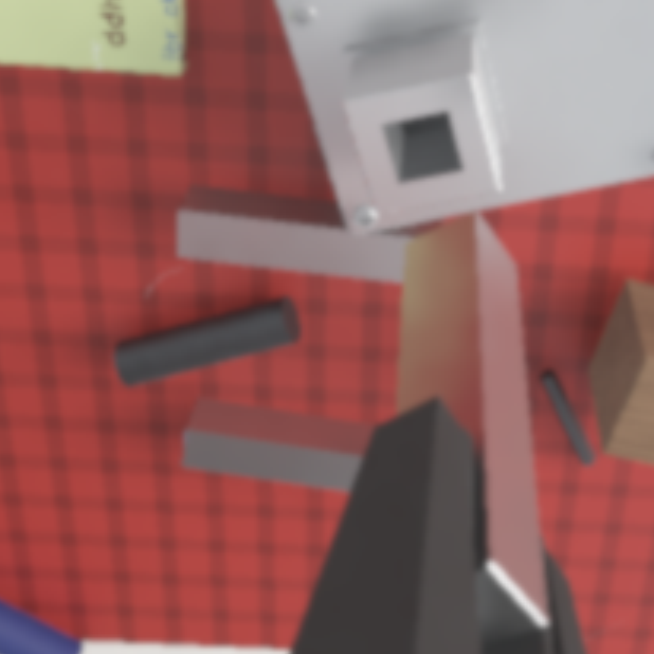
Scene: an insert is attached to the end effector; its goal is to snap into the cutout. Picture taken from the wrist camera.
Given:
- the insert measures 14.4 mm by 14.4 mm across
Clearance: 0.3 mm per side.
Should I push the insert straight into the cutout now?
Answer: Not yet. Swing the insert's back end 7° toward the camera, pivoting on its leading end. Twist it 17° clockwise, as seen from its back end. Shift the insert 8.5 mm left and 2.2 mm away from the camera. Then guide it straight in.
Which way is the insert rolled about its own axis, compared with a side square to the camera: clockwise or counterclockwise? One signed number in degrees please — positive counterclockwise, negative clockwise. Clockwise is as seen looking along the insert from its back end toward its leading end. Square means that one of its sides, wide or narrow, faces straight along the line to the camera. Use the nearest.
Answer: 29
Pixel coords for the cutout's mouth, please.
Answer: (422, 147)
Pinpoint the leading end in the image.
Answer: (461, 252)
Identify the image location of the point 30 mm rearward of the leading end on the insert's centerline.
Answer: (463, 374)
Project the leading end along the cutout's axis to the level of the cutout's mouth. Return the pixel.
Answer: (462, 140)
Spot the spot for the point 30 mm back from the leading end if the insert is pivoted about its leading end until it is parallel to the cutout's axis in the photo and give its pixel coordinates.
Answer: (459, 357)
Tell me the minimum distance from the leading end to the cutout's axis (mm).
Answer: 8.7 mm
